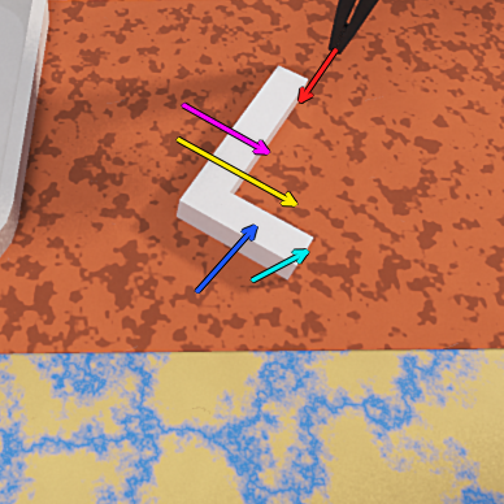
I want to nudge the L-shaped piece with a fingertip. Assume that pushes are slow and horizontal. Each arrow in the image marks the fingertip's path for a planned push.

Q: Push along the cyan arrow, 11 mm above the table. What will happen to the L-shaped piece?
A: It slides, and turns counterclockwise by about 15° (seen from above).
